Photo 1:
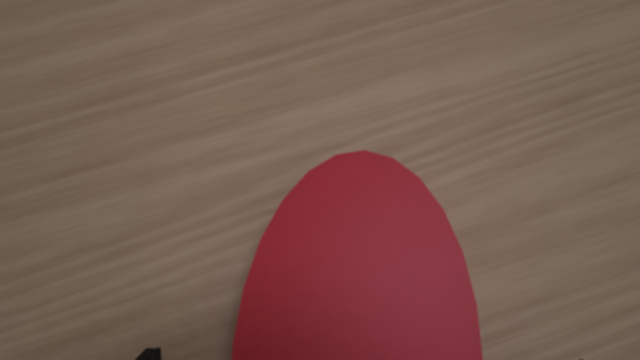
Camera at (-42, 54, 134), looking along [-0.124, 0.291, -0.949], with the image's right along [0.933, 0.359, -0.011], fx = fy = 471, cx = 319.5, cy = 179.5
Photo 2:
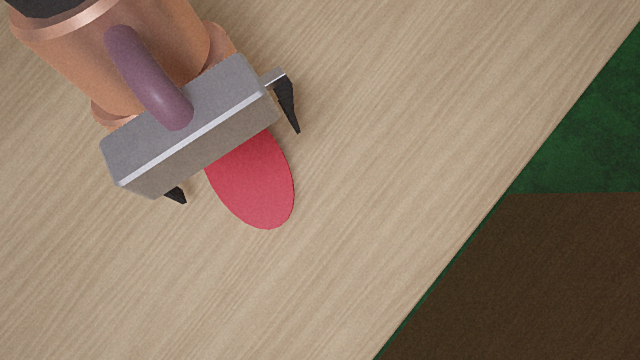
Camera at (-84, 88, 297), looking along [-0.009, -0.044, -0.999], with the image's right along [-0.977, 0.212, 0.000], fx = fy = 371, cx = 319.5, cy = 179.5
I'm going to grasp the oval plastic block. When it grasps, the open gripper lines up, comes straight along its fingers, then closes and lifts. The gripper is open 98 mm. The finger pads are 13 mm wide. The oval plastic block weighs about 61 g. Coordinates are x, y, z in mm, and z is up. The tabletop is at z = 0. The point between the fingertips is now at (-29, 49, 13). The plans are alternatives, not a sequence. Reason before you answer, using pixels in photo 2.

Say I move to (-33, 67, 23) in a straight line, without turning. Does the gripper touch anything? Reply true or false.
Path of the gripper's tip: (239, 162) to (245, 183)
Height above the table: 13 mm to 23 mm
Nothing is in the way.
Answer: false

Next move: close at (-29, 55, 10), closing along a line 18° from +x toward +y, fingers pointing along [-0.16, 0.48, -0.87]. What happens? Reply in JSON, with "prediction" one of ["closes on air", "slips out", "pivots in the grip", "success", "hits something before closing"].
Open fingertips: (186, 202) and (296, 138)
Their height above the table: 10 mm
Way in: clear.
The fingers overlap it by 8 mm from their tips.
Width at the pads: 59 mm
Once gripped, the pads press on it head-on.
Weight: about 61 g
Center of mass: (247, 167)
The pads can hold that.
Answer: {"prediction": "success"}

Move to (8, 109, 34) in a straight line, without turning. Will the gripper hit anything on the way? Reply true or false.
Path of the gripper's tip: (239, 162) to (198, 254)
Height above the table: 13 mm to 34 mm
Nothing is in the way.
Answer: false

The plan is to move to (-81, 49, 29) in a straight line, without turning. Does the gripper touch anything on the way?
Path of the gripper's tip: (239, 162) to (304, 144)
Height above the table: 13 mm to 29 mm
Nothing is in the way.
Answer: No.

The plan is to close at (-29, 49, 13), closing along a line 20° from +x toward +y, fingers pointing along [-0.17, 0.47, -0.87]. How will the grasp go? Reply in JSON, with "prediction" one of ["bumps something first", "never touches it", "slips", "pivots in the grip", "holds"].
Open fingertips: (184, 196) and (293, 129)
Their height above the table: 13 mm
Way in: clear.
The fingers overlap it by 5 mm from their tips.
Width at the pads: 58 mm
Once gripped, the pads press on it about 10° from head-on.
Weight: about 61 g
Center of mass: (247, 167)
The pads can hold that.
Answer: {"prediction": "holds"}
